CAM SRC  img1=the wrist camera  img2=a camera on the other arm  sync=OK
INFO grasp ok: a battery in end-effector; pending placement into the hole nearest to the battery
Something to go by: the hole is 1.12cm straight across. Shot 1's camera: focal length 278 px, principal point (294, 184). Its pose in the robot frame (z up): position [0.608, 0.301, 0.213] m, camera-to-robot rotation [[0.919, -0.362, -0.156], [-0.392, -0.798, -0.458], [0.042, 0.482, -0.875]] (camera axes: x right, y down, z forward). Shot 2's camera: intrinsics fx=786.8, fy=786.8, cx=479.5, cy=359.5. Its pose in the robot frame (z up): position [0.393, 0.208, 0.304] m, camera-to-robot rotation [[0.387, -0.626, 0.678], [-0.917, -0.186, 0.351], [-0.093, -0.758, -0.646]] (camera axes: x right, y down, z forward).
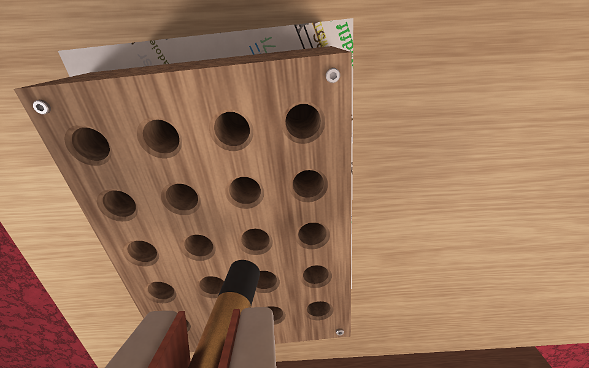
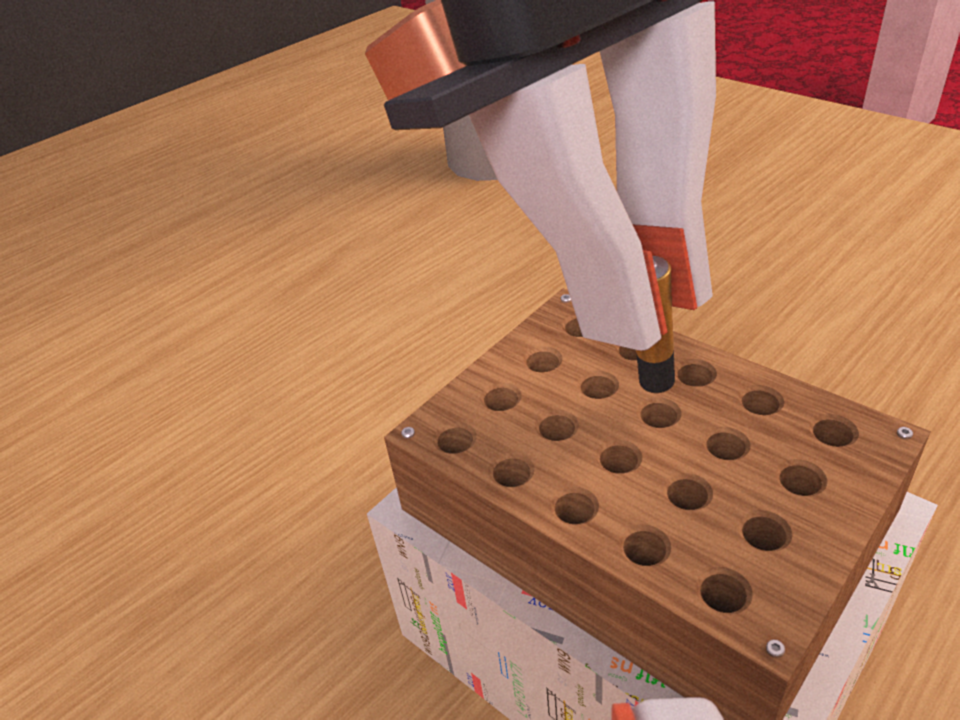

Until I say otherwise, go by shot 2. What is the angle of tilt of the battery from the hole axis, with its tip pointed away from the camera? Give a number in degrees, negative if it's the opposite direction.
+7
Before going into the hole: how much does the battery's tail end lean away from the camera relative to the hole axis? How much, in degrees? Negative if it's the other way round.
-7
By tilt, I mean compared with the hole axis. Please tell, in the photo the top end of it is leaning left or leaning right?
left
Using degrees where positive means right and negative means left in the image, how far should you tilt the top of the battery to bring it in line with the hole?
5°
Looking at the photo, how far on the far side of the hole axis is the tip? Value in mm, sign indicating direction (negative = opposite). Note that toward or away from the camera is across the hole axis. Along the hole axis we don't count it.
-2
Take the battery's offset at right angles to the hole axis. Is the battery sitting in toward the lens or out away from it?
in
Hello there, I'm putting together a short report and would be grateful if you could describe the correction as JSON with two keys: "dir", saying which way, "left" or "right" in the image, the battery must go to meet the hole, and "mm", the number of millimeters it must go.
{"dir": "right", "mm": 1}
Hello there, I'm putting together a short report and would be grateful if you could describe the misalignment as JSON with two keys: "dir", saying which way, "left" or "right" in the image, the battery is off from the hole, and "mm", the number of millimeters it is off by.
{"dir": "left", "mm": 1}
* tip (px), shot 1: (245, 270)
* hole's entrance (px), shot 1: (255, 241)
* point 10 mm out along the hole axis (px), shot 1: (252, 260)
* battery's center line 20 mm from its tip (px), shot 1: (226, 323)
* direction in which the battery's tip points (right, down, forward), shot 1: [0.10, -0.47, 0.87]
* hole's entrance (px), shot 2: (658, 412)
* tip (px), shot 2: (656, 380)
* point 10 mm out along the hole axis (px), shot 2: (660, 388)
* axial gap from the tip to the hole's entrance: 15 mm
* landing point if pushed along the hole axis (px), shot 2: (654, 416)
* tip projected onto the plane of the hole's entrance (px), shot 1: (249, 242)
